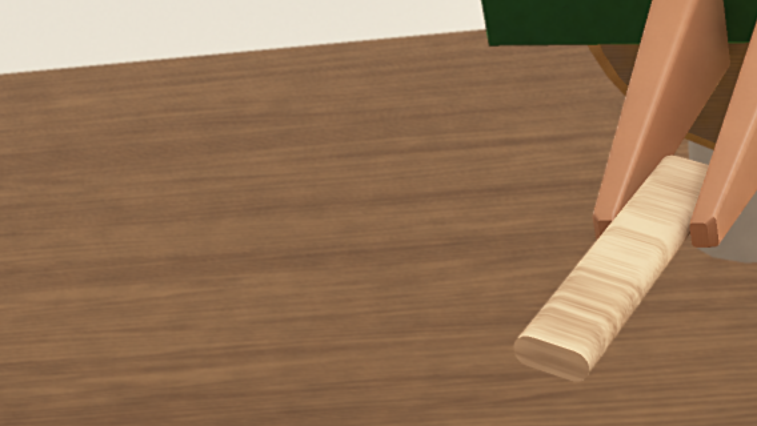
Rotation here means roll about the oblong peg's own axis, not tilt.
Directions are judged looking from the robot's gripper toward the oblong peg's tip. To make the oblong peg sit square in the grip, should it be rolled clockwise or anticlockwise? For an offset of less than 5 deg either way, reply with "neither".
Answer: clockwise
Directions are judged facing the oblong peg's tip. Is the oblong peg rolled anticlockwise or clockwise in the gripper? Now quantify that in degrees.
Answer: 14 deg clockwise
